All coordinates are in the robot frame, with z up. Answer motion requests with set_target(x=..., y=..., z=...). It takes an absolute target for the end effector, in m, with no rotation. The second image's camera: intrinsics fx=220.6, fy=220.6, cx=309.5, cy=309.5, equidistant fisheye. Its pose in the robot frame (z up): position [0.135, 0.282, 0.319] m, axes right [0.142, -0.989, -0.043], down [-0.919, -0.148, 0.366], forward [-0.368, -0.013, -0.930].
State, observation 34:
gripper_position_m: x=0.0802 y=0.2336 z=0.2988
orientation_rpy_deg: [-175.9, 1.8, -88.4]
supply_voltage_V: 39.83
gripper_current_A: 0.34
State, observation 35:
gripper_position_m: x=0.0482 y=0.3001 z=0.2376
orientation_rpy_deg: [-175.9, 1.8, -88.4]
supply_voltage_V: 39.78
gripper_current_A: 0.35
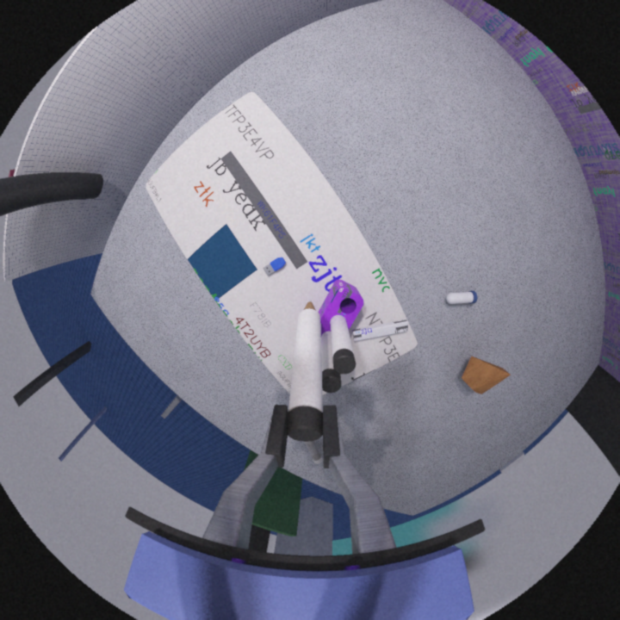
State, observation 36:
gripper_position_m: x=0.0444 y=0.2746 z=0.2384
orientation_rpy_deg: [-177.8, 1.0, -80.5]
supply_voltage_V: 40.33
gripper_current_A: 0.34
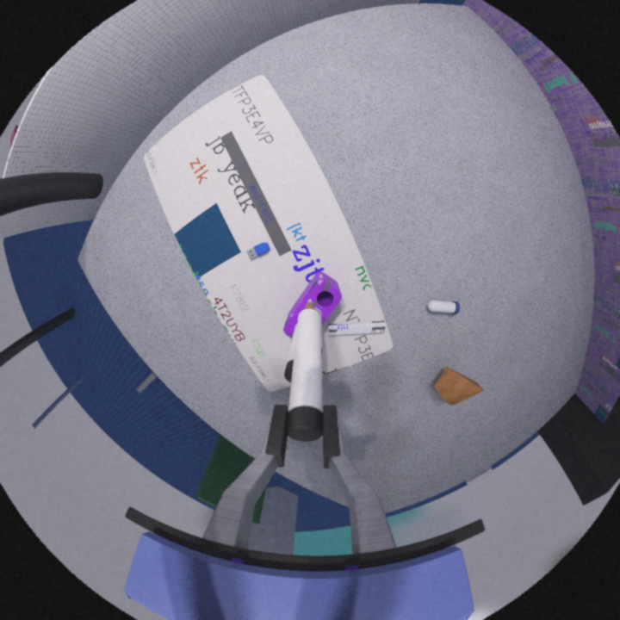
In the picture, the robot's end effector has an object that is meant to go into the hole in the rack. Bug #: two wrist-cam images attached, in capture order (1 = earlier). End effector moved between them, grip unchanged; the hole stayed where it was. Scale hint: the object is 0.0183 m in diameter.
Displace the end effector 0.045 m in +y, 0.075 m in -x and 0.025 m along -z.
set_target(x=-0.0306, y=0.3196, z=0.2134)

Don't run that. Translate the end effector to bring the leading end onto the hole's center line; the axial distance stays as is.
set_target(x=0.0358, y=0.2580, z=0.2384)
